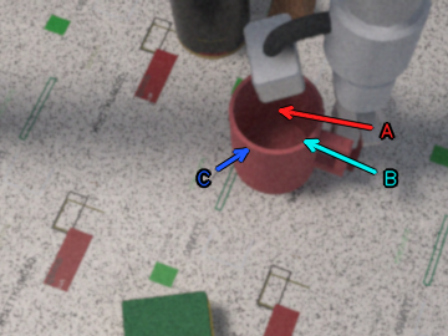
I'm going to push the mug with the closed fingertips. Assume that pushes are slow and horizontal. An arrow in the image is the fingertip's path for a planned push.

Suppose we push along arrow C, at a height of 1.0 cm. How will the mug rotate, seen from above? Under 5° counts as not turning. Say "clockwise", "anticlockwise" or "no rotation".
clockwise
